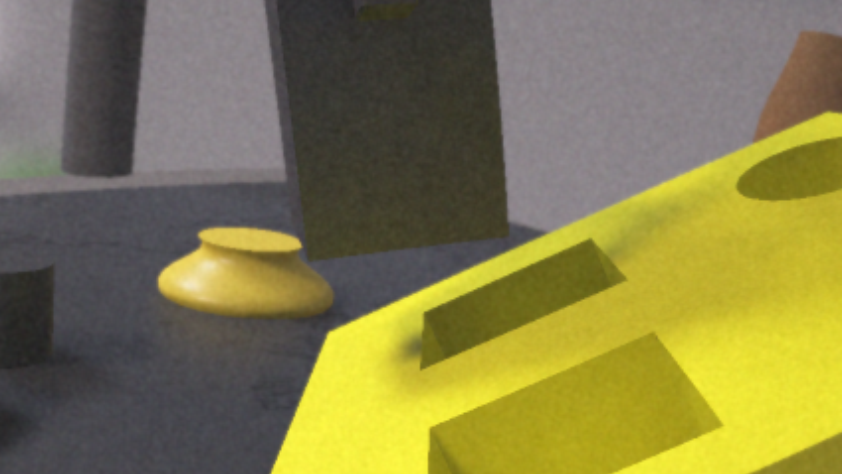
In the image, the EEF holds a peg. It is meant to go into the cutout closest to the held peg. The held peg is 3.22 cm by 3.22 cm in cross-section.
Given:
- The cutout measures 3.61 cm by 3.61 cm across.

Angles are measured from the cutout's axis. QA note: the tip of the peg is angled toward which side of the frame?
Left
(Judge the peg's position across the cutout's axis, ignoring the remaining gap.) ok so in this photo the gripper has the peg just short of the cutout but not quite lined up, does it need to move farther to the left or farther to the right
farther to the right
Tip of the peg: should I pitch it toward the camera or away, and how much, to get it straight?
Toward, 4.3°
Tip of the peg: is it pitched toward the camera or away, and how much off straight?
Away, 4.3°
